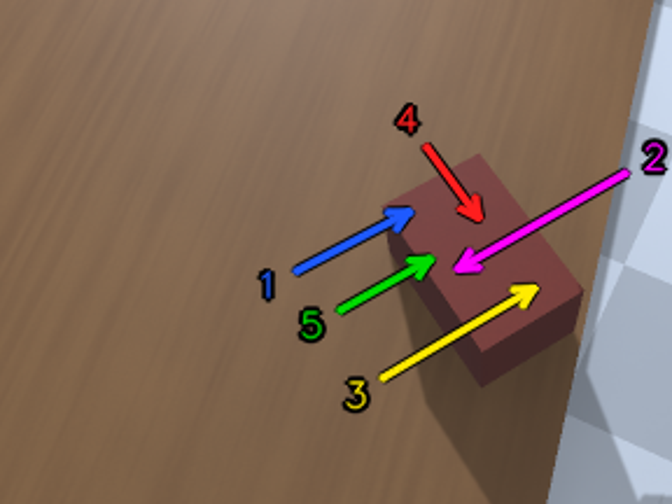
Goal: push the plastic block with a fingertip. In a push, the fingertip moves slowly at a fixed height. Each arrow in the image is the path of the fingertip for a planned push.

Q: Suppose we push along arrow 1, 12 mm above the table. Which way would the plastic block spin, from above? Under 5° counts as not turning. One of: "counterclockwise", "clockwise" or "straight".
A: clockwise
